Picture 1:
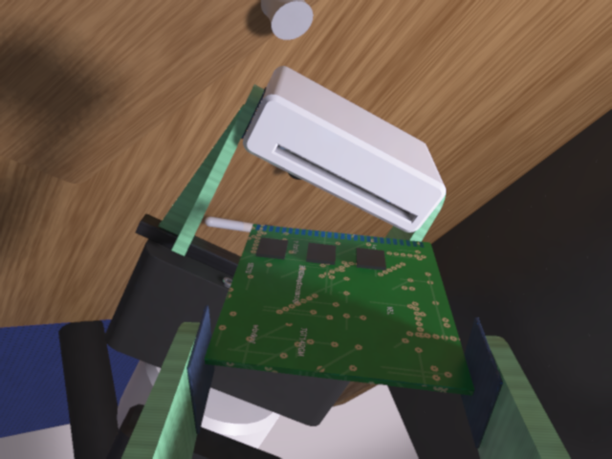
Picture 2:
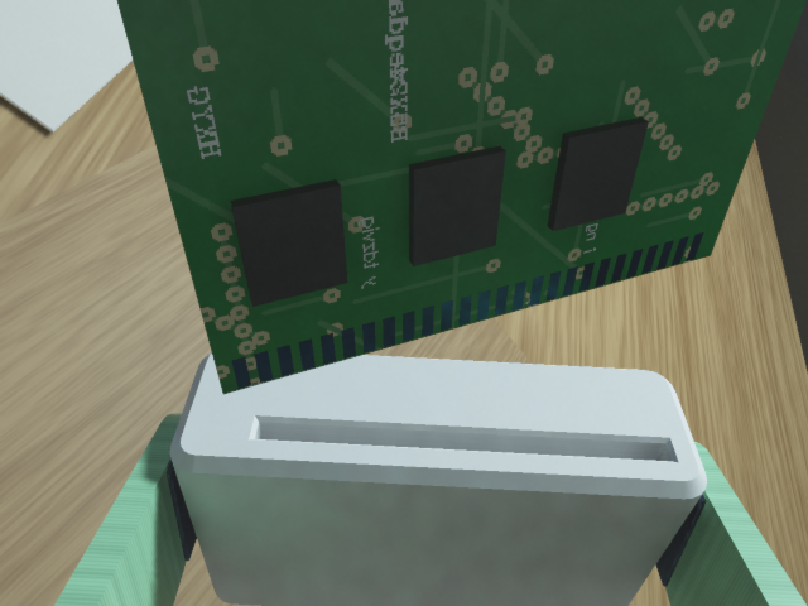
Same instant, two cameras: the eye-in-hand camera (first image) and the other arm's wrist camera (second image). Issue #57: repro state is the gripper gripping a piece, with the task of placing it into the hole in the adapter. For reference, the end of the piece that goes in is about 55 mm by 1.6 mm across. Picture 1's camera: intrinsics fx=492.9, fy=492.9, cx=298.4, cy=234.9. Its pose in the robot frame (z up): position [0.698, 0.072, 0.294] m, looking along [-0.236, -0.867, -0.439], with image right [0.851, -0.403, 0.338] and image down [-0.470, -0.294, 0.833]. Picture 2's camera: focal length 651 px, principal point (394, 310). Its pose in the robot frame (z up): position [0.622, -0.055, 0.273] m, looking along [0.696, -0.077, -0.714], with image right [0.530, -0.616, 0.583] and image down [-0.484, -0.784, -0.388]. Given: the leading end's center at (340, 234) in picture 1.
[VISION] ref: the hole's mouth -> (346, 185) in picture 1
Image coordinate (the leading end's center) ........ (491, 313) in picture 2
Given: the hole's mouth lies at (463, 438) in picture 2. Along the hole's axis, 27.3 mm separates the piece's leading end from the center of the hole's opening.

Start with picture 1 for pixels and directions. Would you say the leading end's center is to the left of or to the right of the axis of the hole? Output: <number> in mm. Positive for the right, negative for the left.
-3

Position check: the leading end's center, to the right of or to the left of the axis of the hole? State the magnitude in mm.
left, 3 mm
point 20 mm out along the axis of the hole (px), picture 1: (348, 212)
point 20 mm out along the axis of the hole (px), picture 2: (482, 333)
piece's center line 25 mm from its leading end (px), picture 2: (519, 69)

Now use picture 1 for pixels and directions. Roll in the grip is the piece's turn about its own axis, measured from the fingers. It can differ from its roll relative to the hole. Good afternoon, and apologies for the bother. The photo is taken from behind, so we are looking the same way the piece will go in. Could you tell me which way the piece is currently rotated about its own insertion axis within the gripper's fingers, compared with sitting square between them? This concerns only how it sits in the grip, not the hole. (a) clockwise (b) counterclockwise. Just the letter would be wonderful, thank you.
a
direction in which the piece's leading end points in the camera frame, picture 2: [0.01, 0.76, 0.65]

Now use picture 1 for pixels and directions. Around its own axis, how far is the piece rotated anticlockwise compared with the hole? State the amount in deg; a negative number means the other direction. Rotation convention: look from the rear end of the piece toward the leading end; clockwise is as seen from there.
+24

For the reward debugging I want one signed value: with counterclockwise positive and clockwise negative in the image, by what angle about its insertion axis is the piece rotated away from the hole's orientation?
24°

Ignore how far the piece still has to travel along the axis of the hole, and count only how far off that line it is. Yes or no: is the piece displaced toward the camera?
No

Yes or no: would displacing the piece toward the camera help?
Yes
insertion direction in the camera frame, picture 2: [-0.04, 0.74, 0.68]
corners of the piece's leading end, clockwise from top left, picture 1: (255, 223), (427, 241), (426, 246), (255, 228)

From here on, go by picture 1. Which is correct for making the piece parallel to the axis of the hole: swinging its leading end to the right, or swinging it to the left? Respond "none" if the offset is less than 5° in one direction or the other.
none

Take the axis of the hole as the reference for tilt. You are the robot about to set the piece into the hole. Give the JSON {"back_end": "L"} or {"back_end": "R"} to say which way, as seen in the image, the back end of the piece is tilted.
{"back_end": "L"}
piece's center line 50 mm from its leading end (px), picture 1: (338, 342)

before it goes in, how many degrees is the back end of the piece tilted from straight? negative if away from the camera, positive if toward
+3°

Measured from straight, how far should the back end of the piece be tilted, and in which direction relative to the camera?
3°, away from the camera
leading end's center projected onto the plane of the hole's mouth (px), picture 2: (461, 467)
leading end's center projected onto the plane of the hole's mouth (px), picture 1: (339, 194)

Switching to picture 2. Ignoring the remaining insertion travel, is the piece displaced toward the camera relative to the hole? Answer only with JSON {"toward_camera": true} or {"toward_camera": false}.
{"toward_camera": true}

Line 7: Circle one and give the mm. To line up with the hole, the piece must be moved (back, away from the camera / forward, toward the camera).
Back, away from the camera, 5 mm
